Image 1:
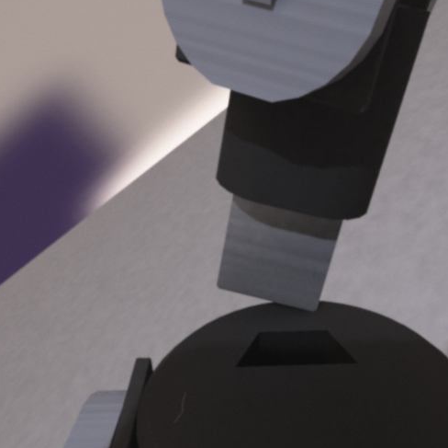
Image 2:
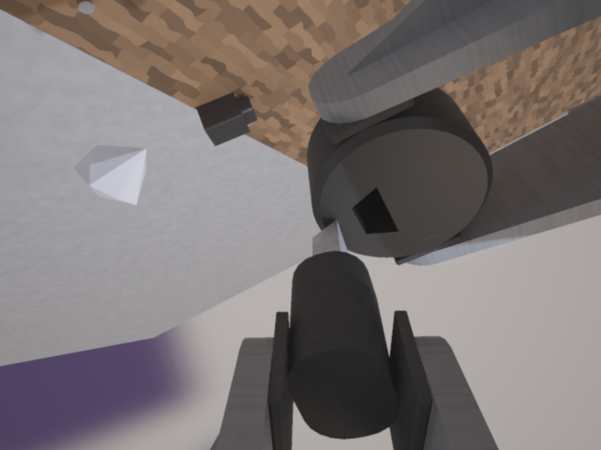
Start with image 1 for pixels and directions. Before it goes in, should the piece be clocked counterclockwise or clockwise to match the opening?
counterclockwise
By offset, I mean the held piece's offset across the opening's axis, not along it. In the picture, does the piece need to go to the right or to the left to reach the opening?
It needs to go to the right.
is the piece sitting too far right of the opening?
no
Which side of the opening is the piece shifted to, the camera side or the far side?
The far side, 11.1 mm.
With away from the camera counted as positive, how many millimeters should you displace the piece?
-11.1 mm
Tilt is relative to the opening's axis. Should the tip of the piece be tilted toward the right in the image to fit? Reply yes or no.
yes
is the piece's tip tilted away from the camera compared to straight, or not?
yes
